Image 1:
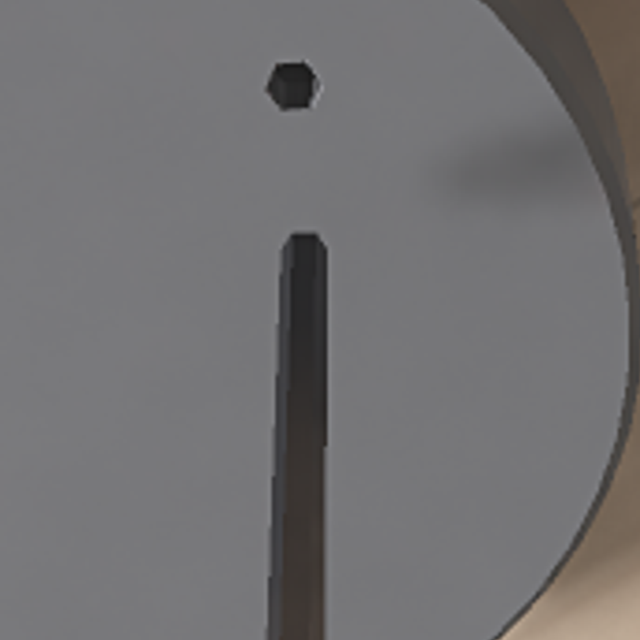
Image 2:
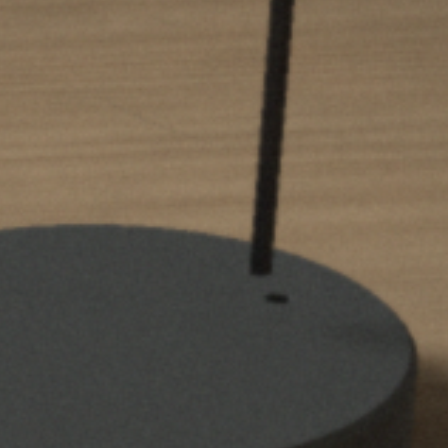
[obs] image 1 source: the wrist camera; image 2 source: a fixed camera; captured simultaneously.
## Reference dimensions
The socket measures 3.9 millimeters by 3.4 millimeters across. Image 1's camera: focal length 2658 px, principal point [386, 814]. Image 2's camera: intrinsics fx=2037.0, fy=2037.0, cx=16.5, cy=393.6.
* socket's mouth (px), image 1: [294, 86]
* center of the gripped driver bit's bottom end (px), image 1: [304, 248]
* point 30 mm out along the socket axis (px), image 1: [280, 311]
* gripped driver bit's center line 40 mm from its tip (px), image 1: [297, 577]
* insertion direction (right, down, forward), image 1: [0.00, -0.67, 0.75]
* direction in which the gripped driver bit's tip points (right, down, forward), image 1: [-0.01, -0.65, 0.76]
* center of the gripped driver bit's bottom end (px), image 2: [260, 273]
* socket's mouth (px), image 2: [278, 298]
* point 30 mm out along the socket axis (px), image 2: [291, 88]
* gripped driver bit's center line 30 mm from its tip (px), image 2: [277, 53]
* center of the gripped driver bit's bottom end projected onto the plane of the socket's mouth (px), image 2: [257, 320]
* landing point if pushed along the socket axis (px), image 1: [307, 200]
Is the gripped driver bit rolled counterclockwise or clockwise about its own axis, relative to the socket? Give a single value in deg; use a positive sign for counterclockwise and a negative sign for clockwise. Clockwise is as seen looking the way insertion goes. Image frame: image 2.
-5.6
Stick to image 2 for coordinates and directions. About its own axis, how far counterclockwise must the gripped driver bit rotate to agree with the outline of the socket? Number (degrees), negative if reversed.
5.6
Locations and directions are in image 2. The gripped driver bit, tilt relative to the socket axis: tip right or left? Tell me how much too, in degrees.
left, 1.4 degrees
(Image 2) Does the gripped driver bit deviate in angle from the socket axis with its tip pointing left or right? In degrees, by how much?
left, 1.4 degrees
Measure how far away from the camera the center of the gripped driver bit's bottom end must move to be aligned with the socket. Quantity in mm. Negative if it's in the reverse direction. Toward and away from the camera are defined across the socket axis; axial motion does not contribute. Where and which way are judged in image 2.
8.4
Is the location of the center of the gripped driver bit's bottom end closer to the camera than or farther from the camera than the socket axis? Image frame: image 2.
closer
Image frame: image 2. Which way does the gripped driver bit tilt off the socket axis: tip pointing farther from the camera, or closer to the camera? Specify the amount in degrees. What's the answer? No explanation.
closer, 1.1 degrees
